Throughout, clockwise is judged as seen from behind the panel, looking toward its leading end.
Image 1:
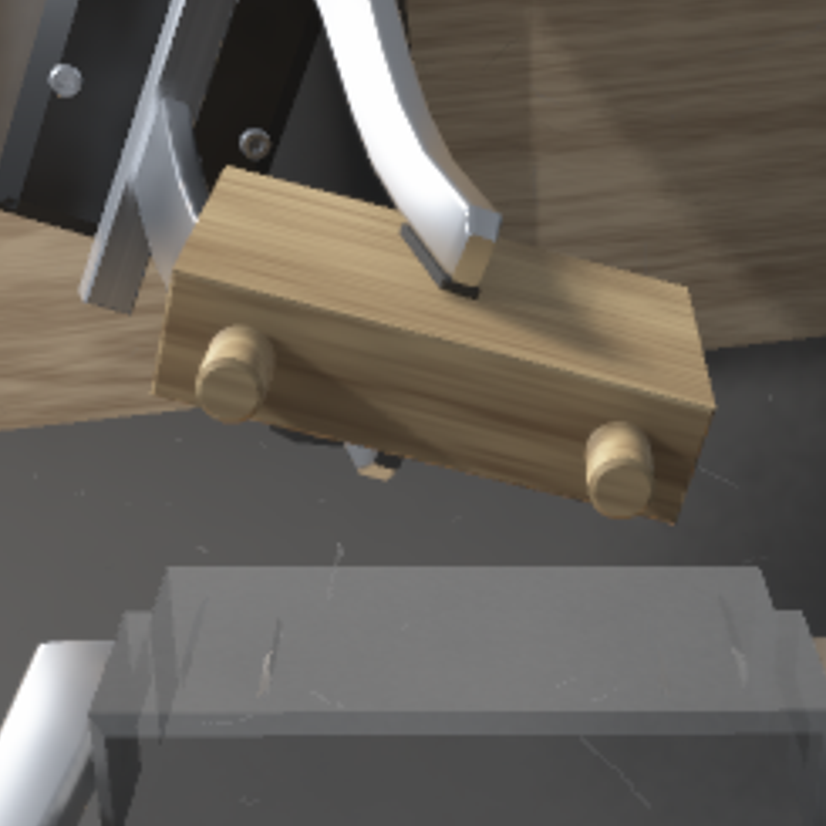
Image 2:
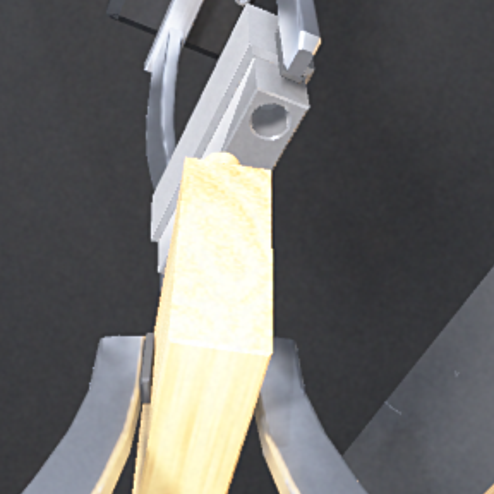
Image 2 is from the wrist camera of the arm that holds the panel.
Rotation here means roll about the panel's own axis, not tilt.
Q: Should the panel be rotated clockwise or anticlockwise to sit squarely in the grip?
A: anticlockwise
